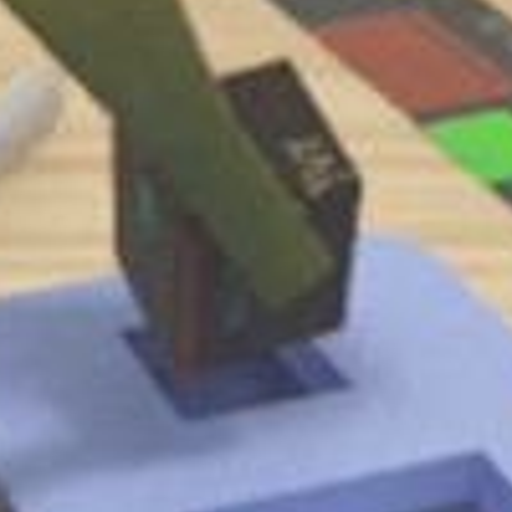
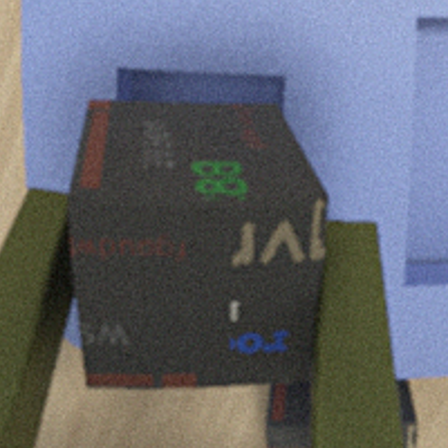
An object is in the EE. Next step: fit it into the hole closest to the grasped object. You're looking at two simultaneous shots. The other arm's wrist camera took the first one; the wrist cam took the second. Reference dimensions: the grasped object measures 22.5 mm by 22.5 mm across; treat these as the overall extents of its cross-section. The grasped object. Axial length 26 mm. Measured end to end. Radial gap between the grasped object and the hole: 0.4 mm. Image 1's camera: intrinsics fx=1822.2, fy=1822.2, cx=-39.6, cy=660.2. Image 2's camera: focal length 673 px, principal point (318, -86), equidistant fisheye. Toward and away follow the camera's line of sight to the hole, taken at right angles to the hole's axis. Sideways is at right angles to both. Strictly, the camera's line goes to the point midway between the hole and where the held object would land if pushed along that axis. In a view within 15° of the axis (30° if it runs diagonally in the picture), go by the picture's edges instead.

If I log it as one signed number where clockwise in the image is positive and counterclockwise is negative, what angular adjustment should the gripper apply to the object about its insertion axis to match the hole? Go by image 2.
-2°
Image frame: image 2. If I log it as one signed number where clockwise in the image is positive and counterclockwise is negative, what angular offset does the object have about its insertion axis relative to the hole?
2°
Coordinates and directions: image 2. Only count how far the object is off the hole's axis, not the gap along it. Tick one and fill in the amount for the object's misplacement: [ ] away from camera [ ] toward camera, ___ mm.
Away from camera, 1 mm
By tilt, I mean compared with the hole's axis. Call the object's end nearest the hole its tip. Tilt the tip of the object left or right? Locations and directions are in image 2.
Right
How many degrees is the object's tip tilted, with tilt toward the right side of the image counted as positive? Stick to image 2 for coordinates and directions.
-16°
